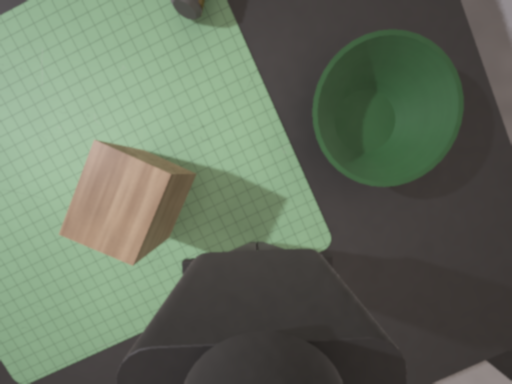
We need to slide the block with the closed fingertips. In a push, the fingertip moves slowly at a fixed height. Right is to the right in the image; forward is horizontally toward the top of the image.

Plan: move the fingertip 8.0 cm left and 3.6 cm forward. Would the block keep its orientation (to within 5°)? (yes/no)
yes

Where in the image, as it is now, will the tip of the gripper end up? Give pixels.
(161, 202)

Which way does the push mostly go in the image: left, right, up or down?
left

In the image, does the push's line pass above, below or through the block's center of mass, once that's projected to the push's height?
Through it
